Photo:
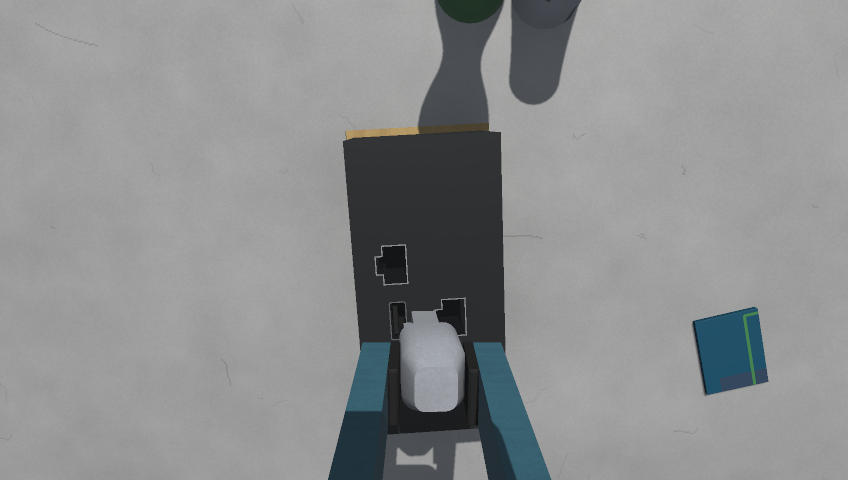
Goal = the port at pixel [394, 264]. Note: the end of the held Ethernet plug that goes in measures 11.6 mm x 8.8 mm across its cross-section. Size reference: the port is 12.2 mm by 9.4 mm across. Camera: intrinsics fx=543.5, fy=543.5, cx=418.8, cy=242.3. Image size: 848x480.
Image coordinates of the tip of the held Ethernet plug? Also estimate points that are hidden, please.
(423, 330)

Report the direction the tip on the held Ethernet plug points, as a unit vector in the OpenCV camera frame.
[-0.07, -0.21, 0.98]

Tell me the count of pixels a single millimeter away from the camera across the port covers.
3.1

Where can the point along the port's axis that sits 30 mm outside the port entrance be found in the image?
(393, 294)

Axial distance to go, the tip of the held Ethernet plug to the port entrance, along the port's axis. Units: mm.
Can't tell exactly from nearly end-on: roughly 19 to 38 mm. A side view would settle it.

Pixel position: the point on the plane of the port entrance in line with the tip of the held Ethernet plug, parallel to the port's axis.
(420, 303)

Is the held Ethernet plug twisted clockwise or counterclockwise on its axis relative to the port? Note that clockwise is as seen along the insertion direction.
Clockwise

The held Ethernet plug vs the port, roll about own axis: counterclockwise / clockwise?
Clockwise

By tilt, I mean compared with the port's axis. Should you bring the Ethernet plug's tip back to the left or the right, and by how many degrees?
The right, 2°

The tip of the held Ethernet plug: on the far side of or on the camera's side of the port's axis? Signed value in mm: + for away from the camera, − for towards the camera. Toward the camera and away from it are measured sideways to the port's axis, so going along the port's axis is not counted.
13

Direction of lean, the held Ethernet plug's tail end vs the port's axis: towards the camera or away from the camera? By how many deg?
0 degrees
